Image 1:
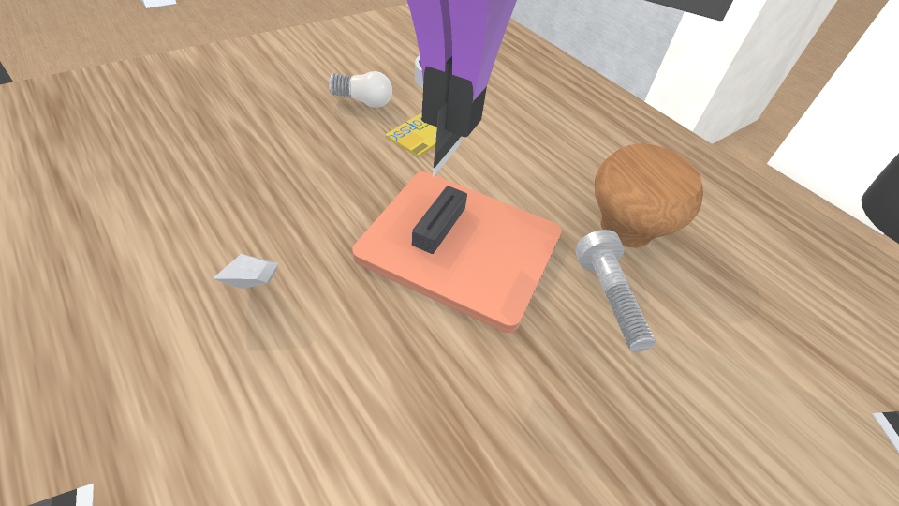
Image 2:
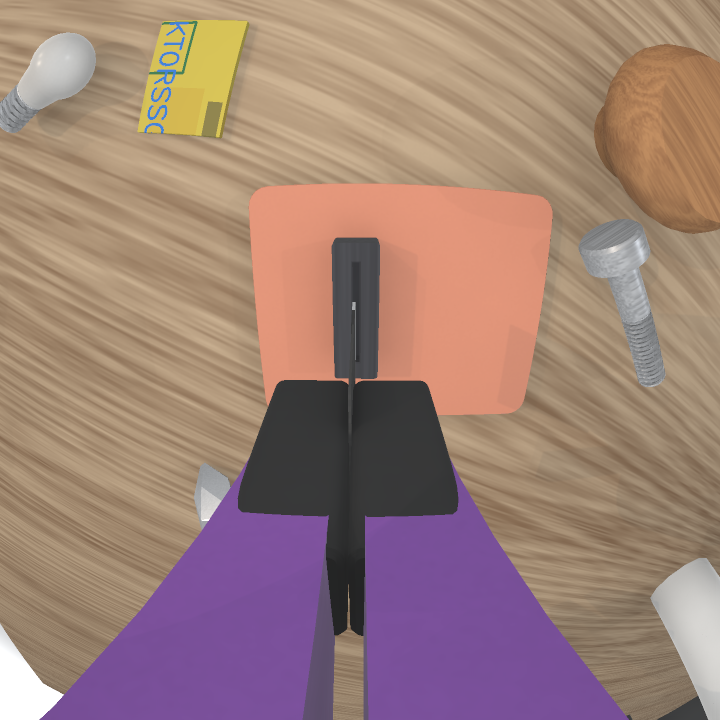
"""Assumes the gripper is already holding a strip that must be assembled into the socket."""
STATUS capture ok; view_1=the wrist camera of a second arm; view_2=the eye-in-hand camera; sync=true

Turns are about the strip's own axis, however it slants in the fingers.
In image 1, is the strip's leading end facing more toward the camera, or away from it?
away
